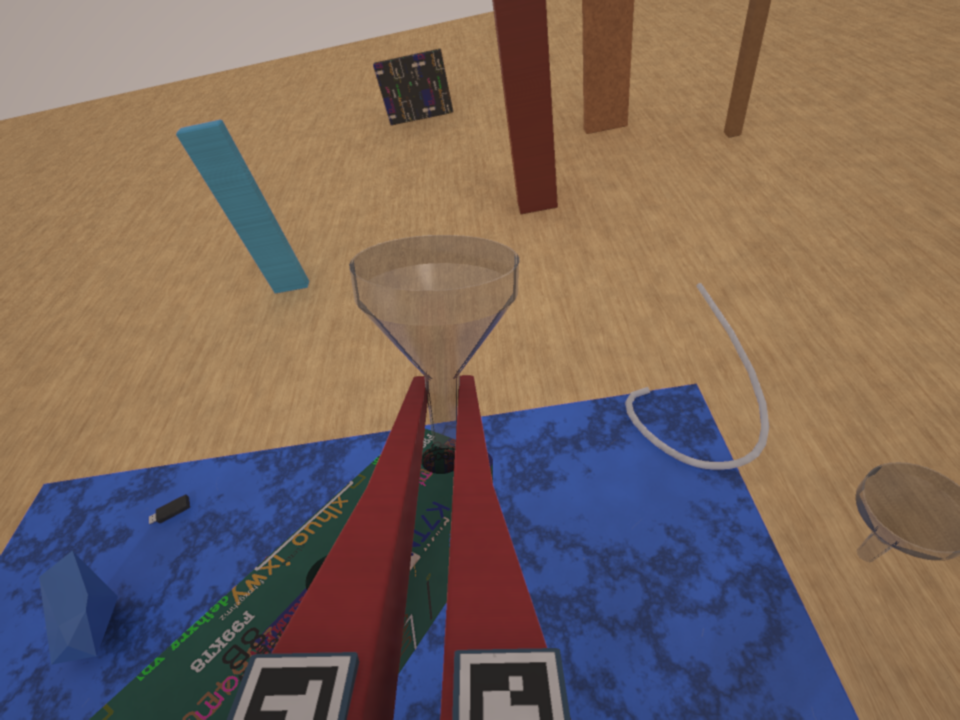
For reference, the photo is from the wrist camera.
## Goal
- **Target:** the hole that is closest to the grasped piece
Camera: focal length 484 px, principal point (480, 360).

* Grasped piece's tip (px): (445, 439)
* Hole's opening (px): (442, 459)
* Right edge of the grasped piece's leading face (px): (458, 438)
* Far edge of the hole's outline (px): (441, 445)
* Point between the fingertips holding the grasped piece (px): (444, 381)
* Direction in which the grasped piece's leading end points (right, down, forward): [0.01, 0.86, 0.51]
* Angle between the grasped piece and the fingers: 90°
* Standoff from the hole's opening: 7.7 mm
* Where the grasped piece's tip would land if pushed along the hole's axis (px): (446, 454)
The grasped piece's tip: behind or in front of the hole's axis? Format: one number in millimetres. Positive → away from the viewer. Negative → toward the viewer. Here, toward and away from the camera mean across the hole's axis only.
2.2
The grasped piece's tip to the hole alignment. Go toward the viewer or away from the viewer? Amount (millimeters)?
Toward, 2.2 mm
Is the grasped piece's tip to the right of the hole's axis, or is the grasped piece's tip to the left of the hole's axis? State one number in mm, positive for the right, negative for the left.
1.8
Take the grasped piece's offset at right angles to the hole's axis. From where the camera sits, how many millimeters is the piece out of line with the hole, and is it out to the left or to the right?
1.8 mm, to the right
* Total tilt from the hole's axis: 0°
